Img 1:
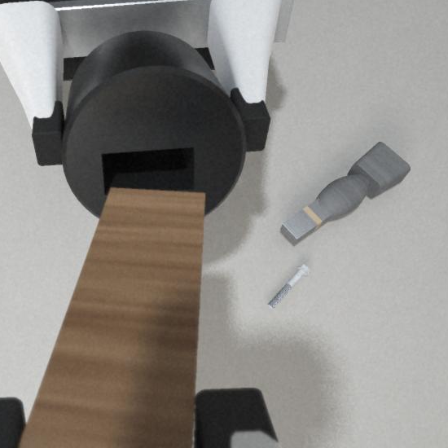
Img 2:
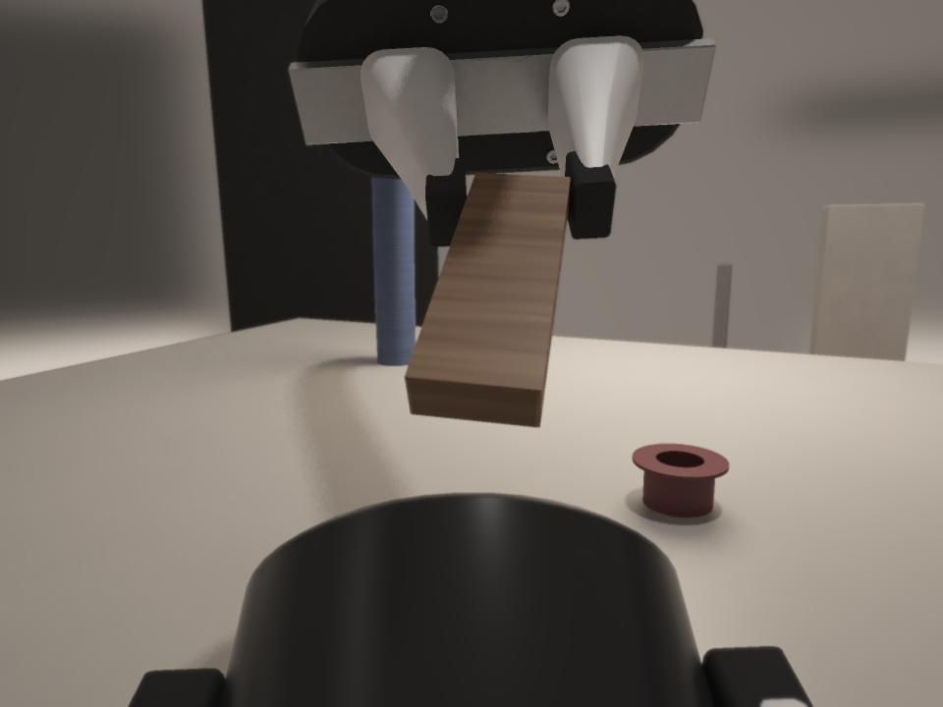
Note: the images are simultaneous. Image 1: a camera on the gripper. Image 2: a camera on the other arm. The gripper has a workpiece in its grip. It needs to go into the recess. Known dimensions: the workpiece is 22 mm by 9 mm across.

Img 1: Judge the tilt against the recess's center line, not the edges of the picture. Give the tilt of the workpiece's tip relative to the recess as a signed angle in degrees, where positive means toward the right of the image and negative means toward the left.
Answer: +12°
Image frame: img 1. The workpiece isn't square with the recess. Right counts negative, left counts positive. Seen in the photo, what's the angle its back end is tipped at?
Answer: 12°
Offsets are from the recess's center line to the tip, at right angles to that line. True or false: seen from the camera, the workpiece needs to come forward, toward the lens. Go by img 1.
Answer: False
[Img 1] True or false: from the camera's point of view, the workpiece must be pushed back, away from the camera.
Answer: True
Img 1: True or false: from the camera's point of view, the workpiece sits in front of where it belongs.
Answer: True
